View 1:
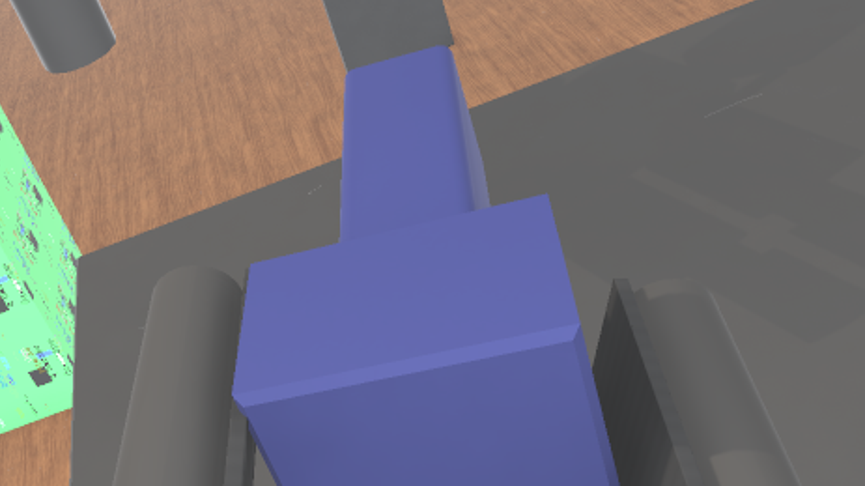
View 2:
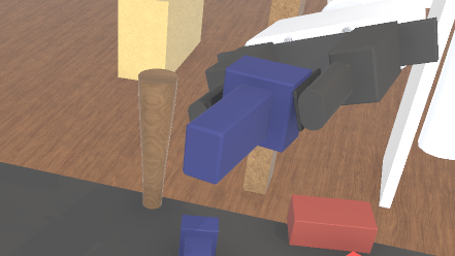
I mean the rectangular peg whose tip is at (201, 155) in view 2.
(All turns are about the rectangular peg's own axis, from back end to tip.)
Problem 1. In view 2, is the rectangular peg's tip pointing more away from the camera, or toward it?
Toward
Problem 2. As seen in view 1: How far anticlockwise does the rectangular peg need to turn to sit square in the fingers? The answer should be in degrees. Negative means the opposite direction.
-20
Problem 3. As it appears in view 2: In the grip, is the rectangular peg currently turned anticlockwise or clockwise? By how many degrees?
Clockwise, 20°
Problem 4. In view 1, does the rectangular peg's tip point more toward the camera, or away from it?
Away
